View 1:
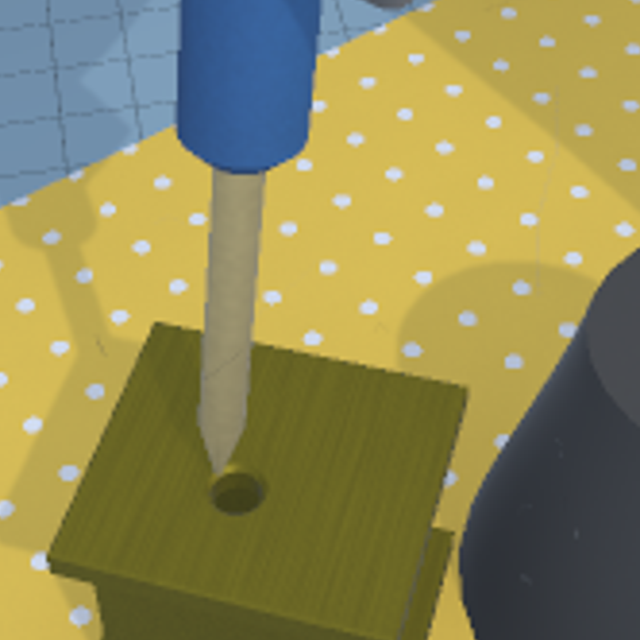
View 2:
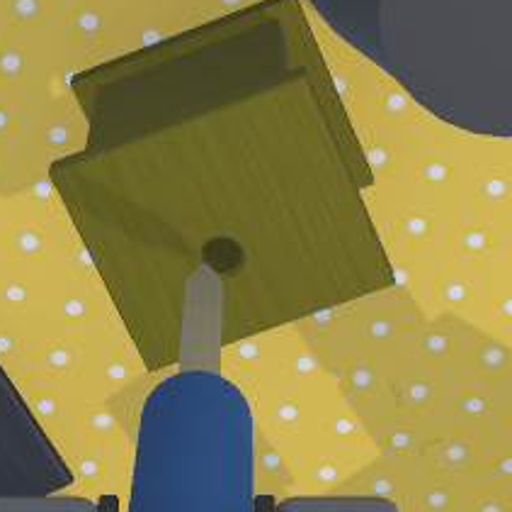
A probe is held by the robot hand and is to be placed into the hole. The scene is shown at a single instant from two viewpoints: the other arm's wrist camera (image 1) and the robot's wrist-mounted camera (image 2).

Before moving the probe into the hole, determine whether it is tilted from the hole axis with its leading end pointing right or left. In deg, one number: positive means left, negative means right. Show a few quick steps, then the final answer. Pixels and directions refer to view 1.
Leading end at (218,472)
50 mm back along its center line: (248,33)
If it were straight, that would be at (183,83)
The difference has a component of 70.4 px right
At about 12.69 px/mm, that's 70.4 / 12.69 = 5.5 mm
Its back end leans asin(5.5 / 50) = 6° that way, so its leading end points left
Answer: +6
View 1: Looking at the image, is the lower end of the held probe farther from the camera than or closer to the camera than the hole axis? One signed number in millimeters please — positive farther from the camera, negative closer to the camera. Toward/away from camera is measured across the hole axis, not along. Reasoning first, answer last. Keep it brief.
View 1: leading end at (218,472), hole at (236,489)
View 2: leading end at (205,265), hole at (221,257)
Let g be the gap along the axis, d the offset away from view 1's camera, and s the offset to the right in view 1
s ≈ -1.6 mm
In view 1 it looks 1.8 mm out along the axis: 0.59 g + 0.81 d + 0.01 s = 1.8
In view 2 it looks 1.0 mm out along the axis: 0.52 g - 0.61 d - 0.6 s = 1.0
Solving: g = 1.5 mm, d = 1.2 mm
Answer: +1.2
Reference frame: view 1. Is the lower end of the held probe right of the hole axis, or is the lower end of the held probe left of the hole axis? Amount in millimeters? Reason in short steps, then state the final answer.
Leading end at (218,472), hole at (236,489)
Gap along the axis ≈ 1.4 mm
Pushed straight in, it lands at (219,480)
Its miss has a component of 16.3 px left
Scale that way ≈ 9.87 px/mm
Offset = 16.3 / 9.87 = 1.7 mm
Answer: Left, 1.7 mm
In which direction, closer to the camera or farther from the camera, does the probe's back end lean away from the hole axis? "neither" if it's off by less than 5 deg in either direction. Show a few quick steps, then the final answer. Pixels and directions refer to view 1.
If it were straight, the probe would be seen about 37° from end-on
It's seen about 45° from end-on
Its back end leans 45 - 37 = 8° farther from the camera, so its leading end points closer to the camera
Answer: Farther
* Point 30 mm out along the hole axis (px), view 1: (220,284)
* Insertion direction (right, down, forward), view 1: [0.05, 0.65, 0.76]
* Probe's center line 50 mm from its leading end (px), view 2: (193,473)
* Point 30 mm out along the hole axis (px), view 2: (221,405)
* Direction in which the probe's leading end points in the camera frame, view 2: [0.01, -0.13, 0.99]
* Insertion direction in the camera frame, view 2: [0.00, -0.30, 0.95]
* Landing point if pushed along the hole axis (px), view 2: (205,259)
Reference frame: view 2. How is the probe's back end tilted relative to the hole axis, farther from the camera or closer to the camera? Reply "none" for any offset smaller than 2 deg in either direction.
Closer
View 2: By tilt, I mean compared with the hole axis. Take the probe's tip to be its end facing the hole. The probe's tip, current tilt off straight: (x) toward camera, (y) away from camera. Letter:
y
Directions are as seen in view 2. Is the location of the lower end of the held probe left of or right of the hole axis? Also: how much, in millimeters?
Left, 2.0 mm
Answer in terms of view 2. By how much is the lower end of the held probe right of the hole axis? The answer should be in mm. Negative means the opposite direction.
-2.0
